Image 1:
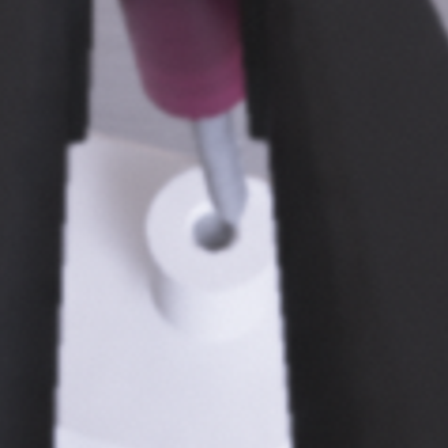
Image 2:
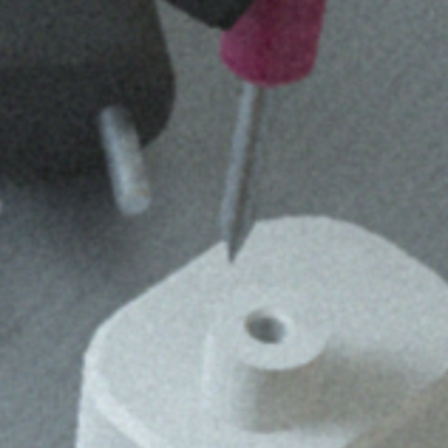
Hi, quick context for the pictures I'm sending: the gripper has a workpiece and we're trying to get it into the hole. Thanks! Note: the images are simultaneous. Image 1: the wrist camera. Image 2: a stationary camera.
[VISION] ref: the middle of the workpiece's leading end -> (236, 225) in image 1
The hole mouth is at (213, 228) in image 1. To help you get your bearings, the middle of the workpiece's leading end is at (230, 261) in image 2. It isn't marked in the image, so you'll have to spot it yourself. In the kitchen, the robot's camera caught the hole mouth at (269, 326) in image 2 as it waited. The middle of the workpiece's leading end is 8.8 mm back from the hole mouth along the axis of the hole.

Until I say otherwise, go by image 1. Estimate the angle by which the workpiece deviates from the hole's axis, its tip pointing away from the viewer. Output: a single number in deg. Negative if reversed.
+1
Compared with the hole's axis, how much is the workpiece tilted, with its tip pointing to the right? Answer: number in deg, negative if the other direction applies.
+7
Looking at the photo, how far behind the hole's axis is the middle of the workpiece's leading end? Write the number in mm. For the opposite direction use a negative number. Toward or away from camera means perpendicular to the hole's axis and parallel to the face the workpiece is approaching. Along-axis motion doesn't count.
-4.3
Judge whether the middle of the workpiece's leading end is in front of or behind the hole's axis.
in front
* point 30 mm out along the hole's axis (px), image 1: (216, 47)
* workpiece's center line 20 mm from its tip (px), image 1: (208, 107)
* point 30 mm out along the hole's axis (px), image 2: (299, 117)
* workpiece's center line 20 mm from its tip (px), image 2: (258, 106)
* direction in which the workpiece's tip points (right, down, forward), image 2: [-0.02, 0.80, 0.60]
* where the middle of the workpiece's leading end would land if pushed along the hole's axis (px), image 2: (223, 320)
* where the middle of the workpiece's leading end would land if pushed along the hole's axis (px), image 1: (234, 273)
